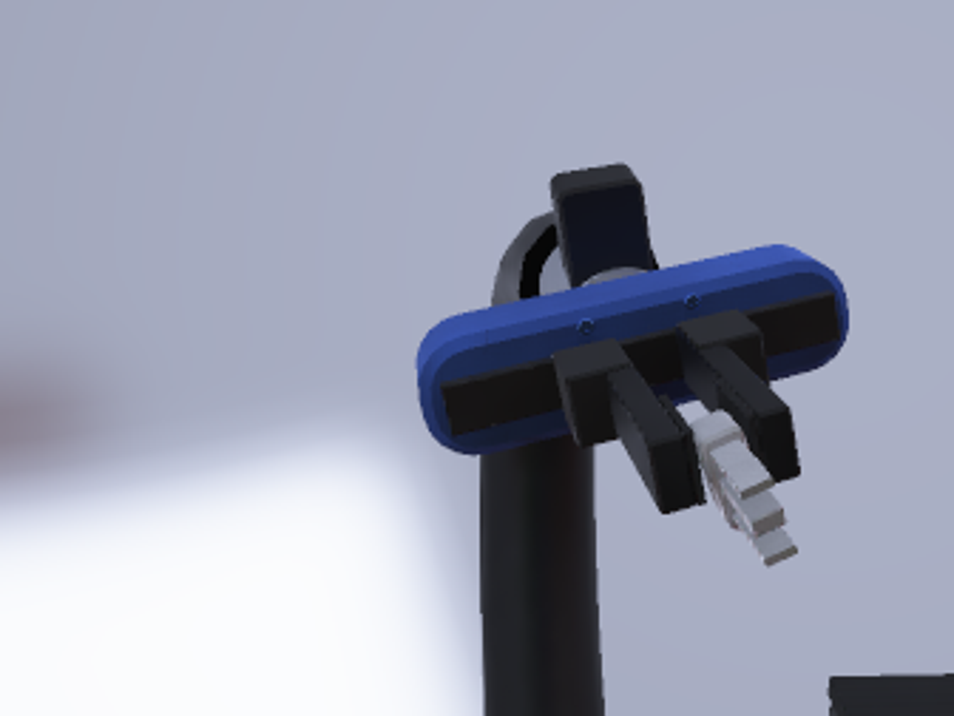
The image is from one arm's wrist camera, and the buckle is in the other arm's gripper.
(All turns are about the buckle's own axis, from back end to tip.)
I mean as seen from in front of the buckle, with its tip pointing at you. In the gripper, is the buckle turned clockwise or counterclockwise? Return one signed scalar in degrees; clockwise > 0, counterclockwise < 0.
-9
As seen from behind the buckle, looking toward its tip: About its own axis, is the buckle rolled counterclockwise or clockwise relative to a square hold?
Clockwise
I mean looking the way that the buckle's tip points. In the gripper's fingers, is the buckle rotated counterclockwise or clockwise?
Clockwise
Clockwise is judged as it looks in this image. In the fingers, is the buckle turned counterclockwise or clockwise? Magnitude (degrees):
Counterclockwise, 9°
